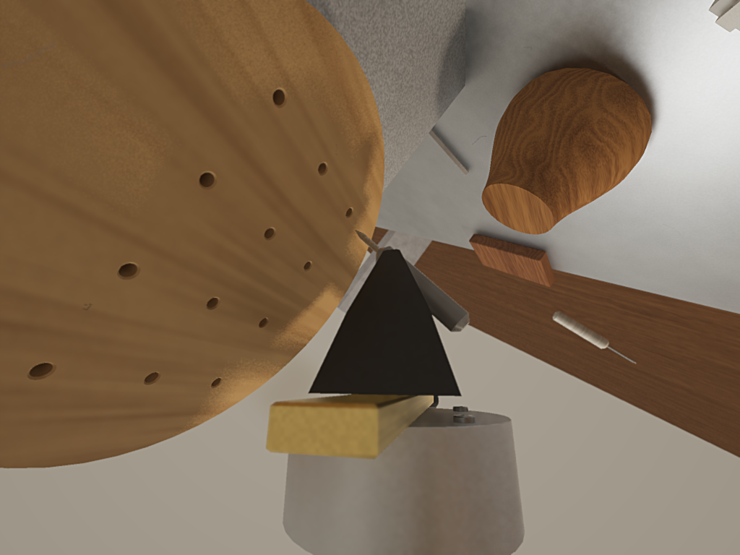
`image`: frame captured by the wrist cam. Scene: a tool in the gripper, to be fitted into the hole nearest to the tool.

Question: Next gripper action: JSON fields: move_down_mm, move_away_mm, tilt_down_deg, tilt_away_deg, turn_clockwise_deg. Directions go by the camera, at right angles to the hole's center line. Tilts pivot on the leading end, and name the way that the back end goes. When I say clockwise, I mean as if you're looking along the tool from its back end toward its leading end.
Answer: {"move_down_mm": -4.4, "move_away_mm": -3.9, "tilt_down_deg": -10, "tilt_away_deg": -1, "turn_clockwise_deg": 0}
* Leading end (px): (355, 230)
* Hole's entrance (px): (349, 212)
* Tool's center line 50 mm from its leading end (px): (461, 324)
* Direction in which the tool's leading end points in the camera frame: [-0.67, -0.64, 0.38]
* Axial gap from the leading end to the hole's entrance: 3 mm
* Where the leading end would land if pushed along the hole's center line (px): (348, 226)
